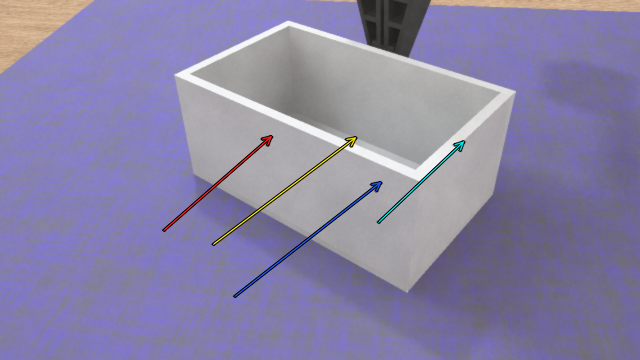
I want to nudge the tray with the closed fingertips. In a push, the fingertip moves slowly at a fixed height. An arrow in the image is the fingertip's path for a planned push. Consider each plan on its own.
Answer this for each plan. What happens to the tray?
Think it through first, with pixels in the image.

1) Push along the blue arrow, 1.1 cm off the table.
Center of mass: (338, 146)
Path: (234, 296) to (380, 182)
Looking along the push, its line passes 2.1 cm right of the center of mass.
Pushing on the right turns it counterclockwise.
Answer: It slides, and turns counterclockwise by about 15° (seen from above).

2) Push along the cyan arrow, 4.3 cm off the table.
Center of mass: (338, 146)
Path: (378, 222) to (463, 142)
Looking along the push, its line passes 5.3 cm right of the center of mass.
Pushing on the right turns it counterclockwise.
Answer: It slides, and turns counterclockwise by about 25° (seen from above).
